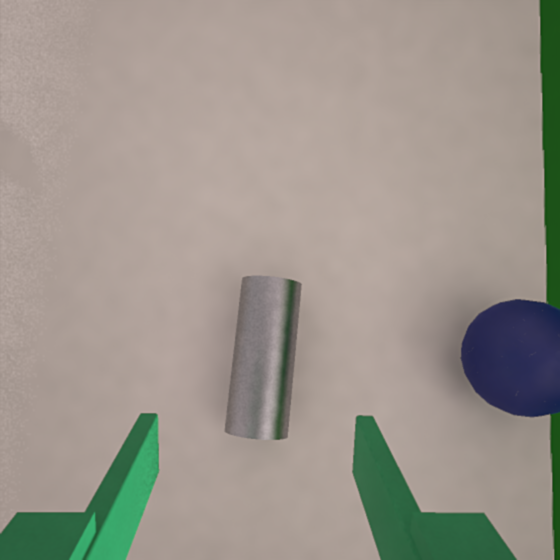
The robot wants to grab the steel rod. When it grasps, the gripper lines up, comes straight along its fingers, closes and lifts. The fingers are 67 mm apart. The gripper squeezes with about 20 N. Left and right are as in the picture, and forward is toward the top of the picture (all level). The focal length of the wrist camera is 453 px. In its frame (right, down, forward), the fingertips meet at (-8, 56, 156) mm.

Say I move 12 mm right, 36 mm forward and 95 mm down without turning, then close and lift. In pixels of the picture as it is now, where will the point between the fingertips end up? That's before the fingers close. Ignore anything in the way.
(279, 344)

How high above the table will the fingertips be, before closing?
13 mm

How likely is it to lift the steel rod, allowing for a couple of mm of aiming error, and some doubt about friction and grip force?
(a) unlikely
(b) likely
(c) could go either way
b

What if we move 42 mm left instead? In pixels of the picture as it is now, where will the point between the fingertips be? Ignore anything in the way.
(133, 444)

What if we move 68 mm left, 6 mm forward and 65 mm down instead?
(117, 406)

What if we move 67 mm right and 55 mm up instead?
(546, 485)

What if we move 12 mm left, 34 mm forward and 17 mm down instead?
(227, 345)
